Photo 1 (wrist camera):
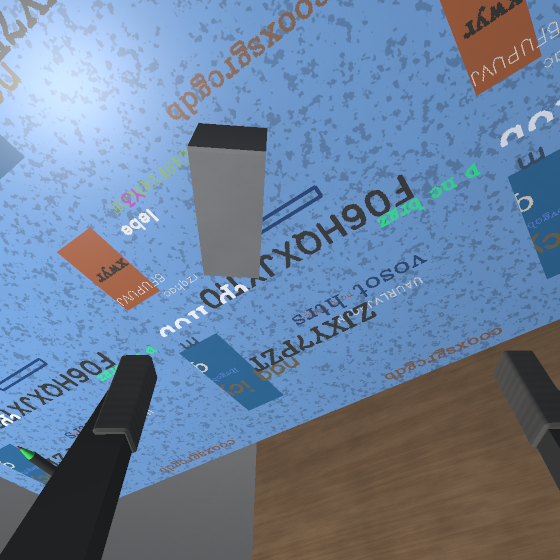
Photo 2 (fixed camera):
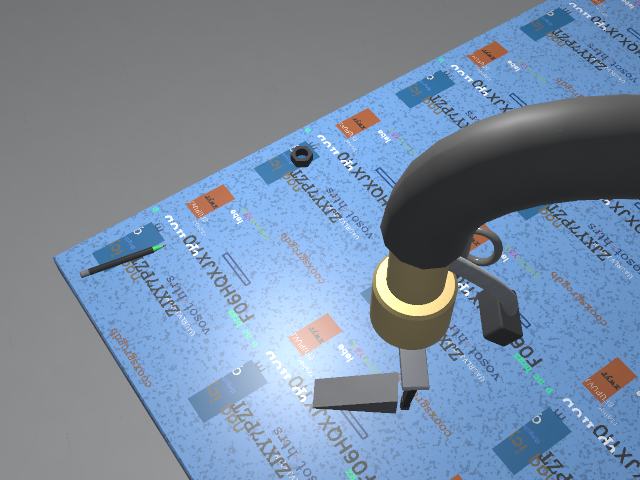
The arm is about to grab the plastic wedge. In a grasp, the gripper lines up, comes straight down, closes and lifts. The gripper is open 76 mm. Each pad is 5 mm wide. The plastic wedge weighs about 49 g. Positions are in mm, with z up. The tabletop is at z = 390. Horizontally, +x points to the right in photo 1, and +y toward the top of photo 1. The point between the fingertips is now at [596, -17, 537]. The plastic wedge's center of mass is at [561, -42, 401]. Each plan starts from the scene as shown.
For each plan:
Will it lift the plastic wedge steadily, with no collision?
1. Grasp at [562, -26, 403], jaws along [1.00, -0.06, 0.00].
Yes
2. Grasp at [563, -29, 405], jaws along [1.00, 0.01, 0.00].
Yes
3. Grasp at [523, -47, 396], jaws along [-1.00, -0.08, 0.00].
No
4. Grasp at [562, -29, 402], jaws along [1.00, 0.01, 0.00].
Yes
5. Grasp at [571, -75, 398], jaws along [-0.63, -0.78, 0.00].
No
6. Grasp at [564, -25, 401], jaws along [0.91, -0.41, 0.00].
Yes
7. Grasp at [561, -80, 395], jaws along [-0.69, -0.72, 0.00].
No
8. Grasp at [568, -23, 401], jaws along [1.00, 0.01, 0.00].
Yes
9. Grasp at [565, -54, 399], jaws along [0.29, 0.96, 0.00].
No
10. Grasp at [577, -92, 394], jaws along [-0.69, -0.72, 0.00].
No
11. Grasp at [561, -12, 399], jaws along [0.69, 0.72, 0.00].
No
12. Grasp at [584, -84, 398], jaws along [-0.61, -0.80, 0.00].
No
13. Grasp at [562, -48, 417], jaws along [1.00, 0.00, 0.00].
No
